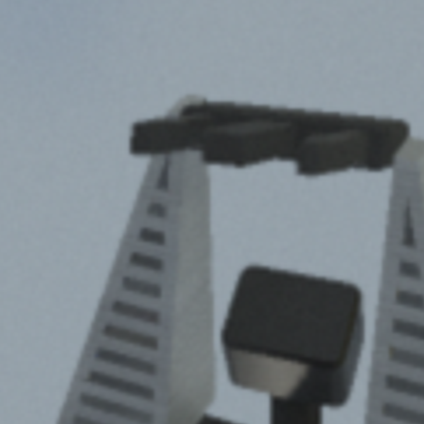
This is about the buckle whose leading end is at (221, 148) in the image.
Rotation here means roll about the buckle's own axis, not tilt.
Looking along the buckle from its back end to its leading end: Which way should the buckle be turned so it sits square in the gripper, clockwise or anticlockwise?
Anticlockwise
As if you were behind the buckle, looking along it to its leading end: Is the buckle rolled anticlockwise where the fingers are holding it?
No
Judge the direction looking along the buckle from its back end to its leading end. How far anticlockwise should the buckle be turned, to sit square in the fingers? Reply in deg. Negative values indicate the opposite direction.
5.0
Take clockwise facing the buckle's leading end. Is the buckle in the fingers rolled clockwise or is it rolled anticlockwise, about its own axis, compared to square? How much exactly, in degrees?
Anticlockwise, 5.0°
